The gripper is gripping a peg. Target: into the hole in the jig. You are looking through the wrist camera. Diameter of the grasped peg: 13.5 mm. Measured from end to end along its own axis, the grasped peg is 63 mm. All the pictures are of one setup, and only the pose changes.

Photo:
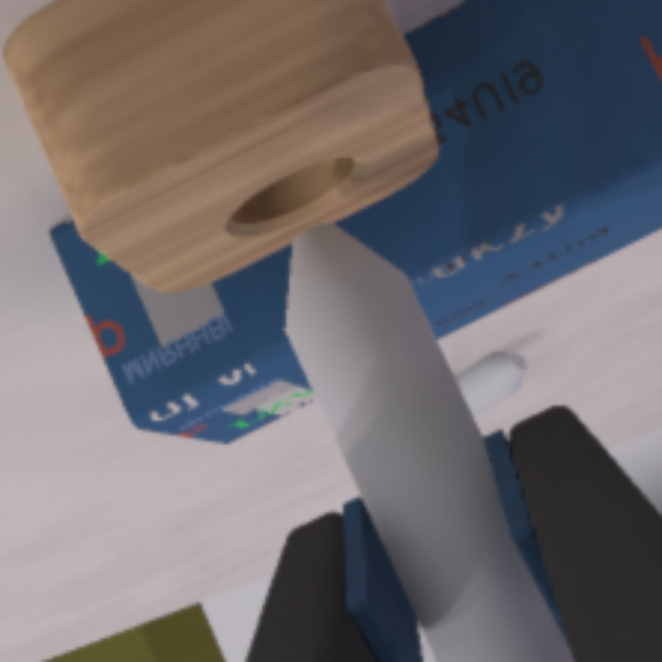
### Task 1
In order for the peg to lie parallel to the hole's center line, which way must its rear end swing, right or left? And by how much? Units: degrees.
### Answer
0°
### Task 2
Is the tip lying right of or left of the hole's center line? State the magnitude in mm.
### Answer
0 mm

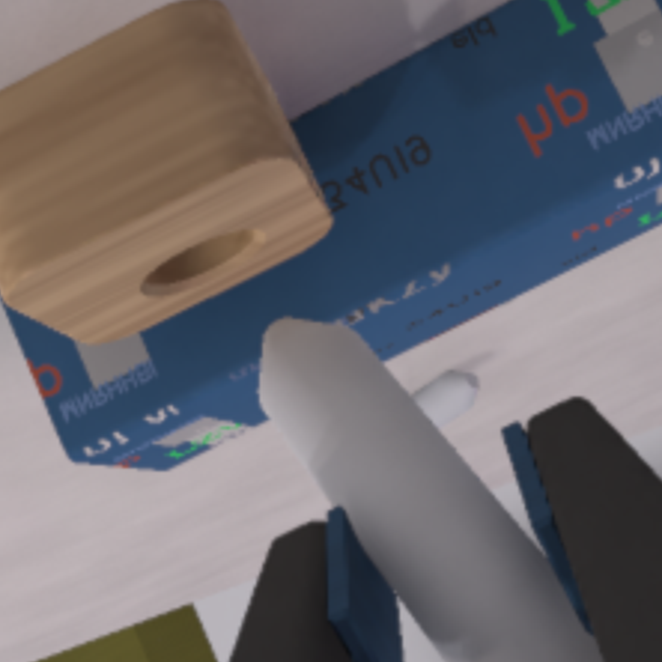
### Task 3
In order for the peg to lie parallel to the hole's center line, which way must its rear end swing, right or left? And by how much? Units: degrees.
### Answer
9° left
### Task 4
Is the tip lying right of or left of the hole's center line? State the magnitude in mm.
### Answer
5 mm right
